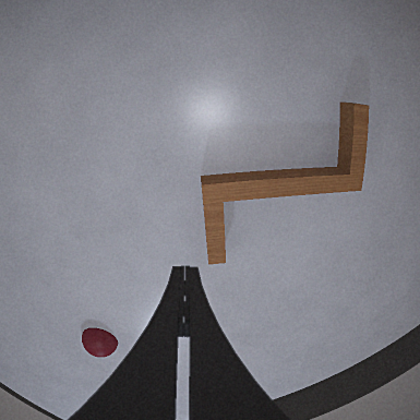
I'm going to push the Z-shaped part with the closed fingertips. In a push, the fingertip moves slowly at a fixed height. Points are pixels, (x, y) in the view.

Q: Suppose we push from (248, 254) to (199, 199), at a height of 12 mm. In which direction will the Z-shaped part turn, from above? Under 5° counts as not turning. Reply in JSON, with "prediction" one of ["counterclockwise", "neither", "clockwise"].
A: {"prediction": "clockwise"}
